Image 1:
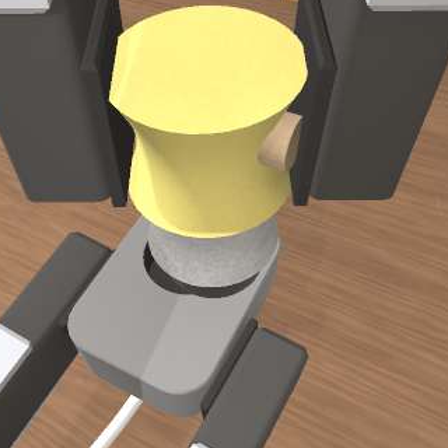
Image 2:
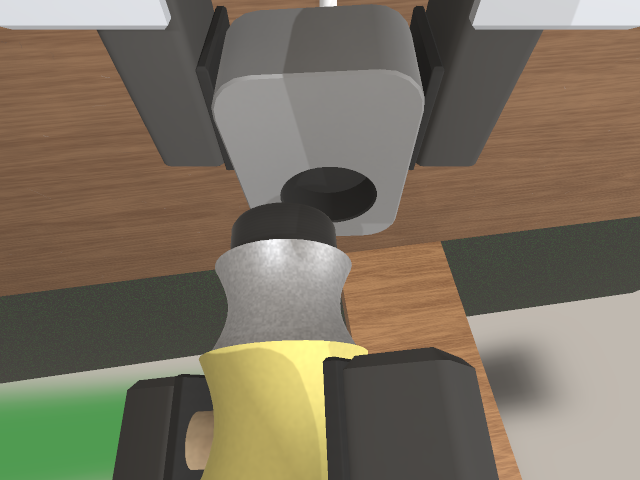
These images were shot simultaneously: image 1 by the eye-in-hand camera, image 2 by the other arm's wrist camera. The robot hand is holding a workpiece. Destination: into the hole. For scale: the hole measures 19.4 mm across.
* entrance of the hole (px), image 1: (188, 255)
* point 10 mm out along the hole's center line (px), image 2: (329, 240)
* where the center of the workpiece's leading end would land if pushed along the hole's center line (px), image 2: (286, 187)
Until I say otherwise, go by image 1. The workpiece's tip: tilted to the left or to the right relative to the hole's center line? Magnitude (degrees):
right, 2°
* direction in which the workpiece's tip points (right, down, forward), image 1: [0.04, 0.52, 0.85]
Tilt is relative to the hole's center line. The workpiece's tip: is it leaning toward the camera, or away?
toward
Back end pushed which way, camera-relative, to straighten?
Toward the camera.
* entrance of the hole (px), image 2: (328, 198)
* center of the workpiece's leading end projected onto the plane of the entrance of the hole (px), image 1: (214, 283)
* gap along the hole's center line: 9.6 mm
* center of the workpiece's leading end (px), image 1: (214, 258)
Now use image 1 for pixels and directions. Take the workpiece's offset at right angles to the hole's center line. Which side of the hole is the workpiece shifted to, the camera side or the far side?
The camera side, 7.6 mm.
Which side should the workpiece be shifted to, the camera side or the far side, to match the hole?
The far side, 7.6 mm.
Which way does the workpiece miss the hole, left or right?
right
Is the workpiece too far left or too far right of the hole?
right
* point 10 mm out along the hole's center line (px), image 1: (186, 227)
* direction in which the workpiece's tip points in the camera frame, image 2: [-0.06, -0.88, 0.47]
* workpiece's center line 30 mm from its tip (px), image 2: (285, 404)
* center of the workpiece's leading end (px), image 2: (284, 229)
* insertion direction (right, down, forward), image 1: [0.00, 0.50, 0.87]
